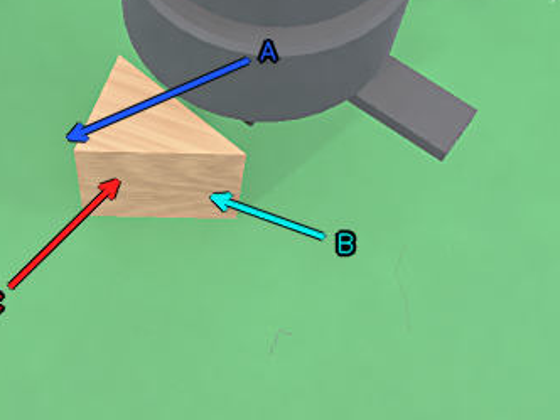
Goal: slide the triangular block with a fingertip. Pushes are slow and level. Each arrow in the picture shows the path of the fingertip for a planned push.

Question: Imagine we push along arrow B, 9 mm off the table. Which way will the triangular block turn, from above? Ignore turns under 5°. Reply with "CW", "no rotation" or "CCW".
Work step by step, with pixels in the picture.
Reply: The push goes from (322, 236) to (214, 197).
In the picture, it goes mostly left.
The center of mass is at (146, 155). Projected to the push's height, it's at (147, 173).
The push's line passes through the center of mass.
Pushing left, through the center of mass, slides it with almost no turn.
Answer: no rotation
